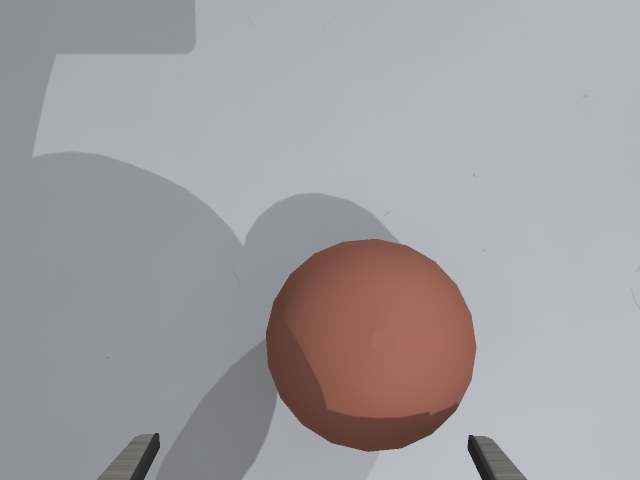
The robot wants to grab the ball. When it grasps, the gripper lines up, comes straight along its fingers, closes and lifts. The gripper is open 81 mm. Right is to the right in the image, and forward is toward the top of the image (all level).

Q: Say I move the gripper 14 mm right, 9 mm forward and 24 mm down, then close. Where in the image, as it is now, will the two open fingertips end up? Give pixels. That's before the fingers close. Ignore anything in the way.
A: (230, 392) and (485, 394)

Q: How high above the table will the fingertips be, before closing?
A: 6 mm

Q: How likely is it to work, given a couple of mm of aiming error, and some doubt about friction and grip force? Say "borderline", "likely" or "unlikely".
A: unlikely
